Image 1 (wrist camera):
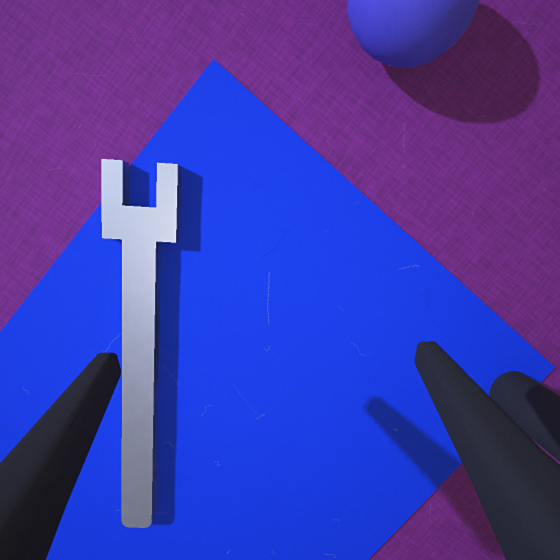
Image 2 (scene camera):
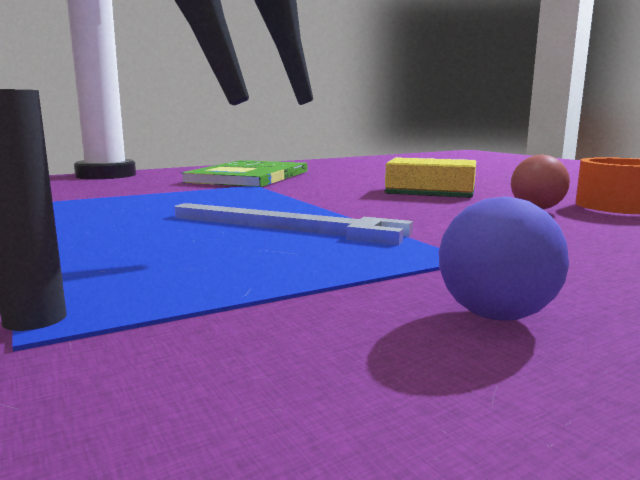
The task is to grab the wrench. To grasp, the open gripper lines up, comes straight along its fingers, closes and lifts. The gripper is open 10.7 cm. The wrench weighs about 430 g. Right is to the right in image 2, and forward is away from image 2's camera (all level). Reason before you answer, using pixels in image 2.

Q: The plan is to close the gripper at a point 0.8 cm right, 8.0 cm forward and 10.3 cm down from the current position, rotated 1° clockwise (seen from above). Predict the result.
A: Open fingertips: (270, 235) and (316, 210)
Their height above the table: 0.5 cm
Way in: clear.
The fingers overlap it by 0.8 cm from their tips.
Width at the pads: 1.9 cm
Once gripped, the pads press on it head-on.
Weight: about 430 g
Center of mass: (292, 221)
The pads can hold that.
Answer: It's held firmly, and lifts cleanly.
